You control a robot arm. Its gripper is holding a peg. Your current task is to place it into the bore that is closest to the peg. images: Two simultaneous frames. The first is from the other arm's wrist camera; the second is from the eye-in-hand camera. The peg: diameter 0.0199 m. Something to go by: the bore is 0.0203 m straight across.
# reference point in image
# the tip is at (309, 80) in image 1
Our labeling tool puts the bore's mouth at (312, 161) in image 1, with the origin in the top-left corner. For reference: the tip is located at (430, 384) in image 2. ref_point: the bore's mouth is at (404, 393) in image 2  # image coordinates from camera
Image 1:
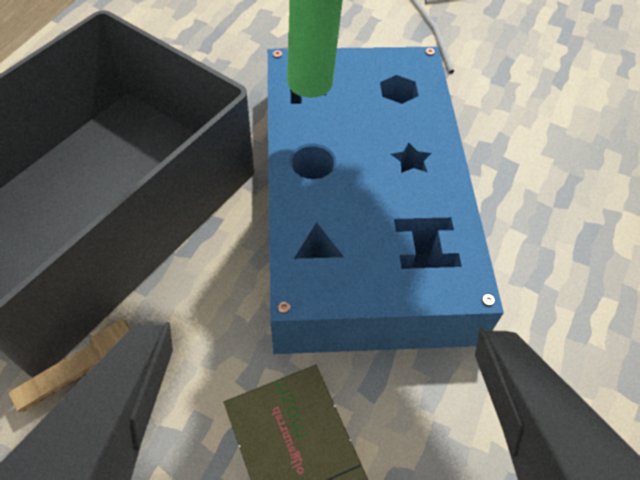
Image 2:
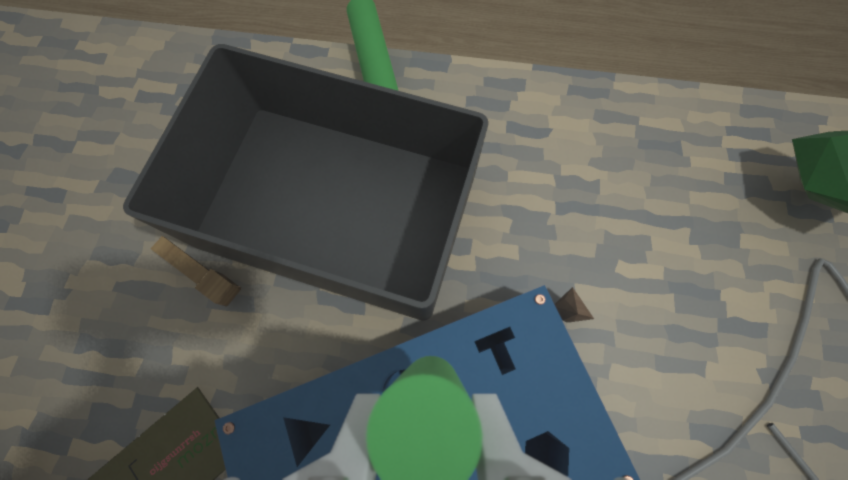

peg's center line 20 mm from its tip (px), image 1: (312, 43)
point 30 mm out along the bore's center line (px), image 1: (314, 114)
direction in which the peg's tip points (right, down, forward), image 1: [-0.06, 0.51, 0.86]
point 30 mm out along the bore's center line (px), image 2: (400, 399)
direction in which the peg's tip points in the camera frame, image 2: [0.03, 0.24, 0.97]
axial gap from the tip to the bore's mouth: 37.5 mm
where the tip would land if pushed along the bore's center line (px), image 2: (430, 379)
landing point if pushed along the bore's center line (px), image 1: (308, 140)
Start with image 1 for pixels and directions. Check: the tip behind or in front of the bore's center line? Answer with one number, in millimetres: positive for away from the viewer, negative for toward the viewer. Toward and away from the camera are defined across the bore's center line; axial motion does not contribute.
12.7
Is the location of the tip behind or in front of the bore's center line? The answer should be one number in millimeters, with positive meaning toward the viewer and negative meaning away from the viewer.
-12.7
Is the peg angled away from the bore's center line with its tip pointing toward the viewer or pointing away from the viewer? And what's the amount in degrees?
away, 2°
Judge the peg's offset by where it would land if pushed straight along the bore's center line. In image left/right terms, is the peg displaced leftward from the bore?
Yes
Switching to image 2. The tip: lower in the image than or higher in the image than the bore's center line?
higher
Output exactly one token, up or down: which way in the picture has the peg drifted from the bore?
up
